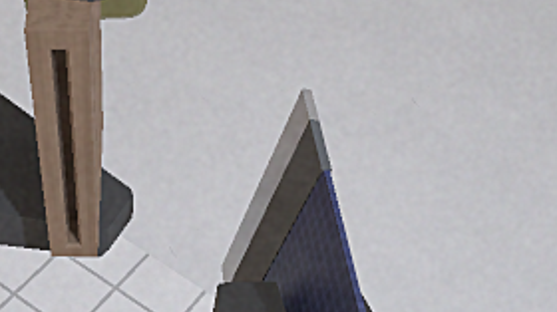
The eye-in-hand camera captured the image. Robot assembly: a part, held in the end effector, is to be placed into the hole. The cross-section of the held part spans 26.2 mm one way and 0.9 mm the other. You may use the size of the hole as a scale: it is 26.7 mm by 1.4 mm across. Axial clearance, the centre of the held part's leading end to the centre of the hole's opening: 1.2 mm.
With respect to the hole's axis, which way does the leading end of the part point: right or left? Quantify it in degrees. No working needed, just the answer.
3° left
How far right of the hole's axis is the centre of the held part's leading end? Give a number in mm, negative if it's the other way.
19.8
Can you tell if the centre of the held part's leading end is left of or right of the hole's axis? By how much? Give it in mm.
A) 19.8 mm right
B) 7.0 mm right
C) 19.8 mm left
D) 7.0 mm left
A
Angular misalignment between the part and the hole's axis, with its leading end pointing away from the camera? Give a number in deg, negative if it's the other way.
-1
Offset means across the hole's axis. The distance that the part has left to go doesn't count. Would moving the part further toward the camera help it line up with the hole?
Yes
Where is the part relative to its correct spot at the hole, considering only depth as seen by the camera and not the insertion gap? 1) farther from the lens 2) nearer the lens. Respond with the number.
1
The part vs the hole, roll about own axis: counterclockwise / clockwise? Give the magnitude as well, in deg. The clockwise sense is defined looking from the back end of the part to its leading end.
10° clockwise
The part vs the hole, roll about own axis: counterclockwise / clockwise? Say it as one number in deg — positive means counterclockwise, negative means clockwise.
-10
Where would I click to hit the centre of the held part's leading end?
[260, 189]
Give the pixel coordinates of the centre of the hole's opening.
[66, 162]
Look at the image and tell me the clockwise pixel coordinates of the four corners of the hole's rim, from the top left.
[50, 51], [65, 51], [79, 245], [67, 245]
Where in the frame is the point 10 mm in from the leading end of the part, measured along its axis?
[274, 266]
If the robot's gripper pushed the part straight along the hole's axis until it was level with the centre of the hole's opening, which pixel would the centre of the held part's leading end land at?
[259, 181]
